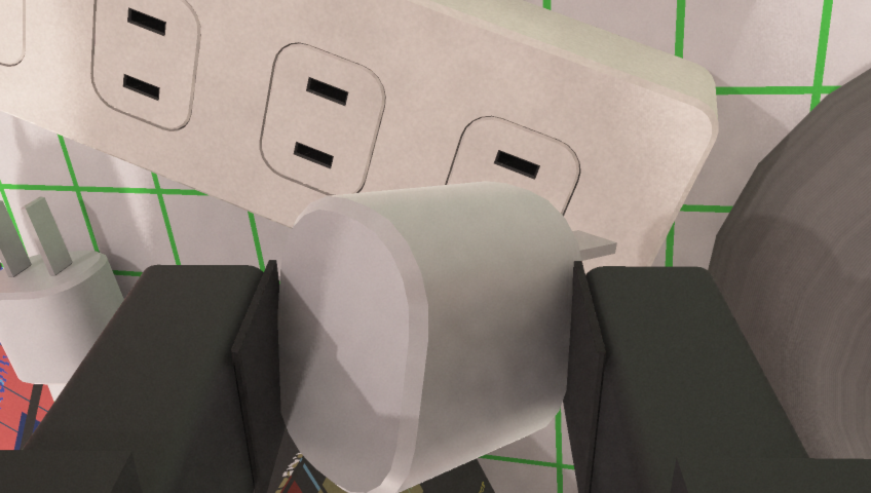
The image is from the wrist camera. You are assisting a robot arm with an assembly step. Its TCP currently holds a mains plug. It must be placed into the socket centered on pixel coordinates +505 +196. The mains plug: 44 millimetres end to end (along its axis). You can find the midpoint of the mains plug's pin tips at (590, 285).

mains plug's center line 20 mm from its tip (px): (493, 310)
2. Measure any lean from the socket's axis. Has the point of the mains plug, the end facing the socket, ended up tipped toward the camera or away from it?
Away from it
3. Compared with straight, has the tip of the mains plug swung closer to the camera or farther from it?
farther
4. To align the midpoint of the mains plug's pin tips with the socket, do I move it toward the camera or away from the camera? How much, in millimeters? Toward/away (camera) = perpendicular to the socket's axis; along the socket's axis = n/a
5.3 mm away
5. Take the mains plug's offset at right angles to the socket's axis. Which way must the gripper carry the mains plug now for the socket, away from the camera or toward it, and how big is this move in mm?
Away from the camera, 5.3 mm.
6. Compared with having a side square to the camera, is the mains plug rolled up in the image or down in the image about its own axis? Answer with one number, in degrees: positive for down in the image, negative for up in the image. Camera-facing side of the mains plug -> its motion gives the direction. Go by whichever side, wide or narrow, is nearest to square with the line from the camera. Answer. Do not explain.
+30
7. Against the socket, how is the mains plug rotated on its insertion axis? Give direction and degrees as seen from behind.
Anticlockwise 17°
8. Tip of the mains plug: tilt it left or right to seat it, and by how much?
Left by 33°
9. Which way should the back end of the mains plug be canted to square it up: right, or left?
It should be canted right.
